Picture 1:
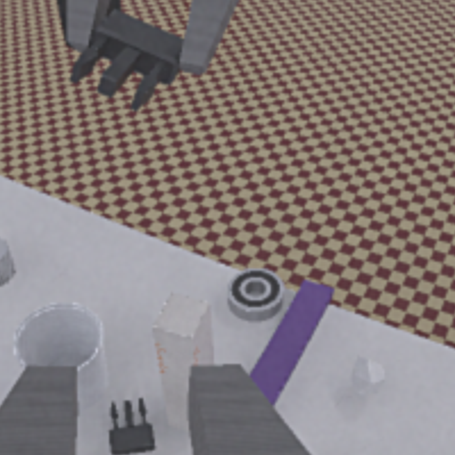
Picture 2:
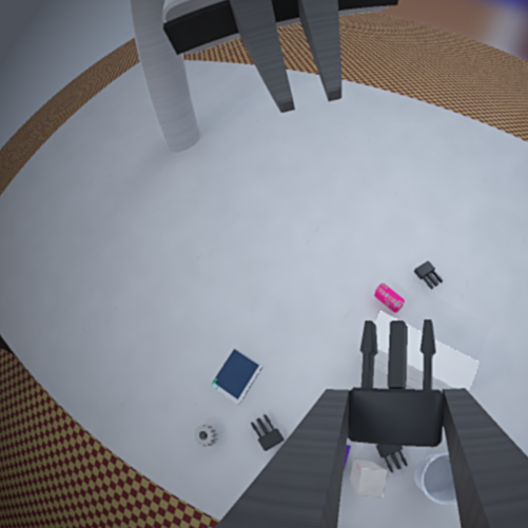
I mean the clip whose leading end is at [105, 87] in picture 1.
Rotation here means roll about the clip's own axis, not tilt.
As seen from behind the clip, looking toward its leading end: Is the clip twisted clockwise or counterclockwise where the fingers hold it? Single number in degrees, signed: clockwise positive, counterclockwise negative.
-13
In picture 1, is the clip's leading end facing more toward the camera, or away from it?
toward
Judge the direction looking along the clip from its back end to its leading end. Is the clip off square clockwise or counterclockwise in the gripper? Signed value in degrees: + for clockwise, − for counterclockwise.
-13
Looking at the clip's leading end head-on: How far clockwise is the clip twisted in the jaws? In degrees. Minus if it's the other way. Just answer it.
13
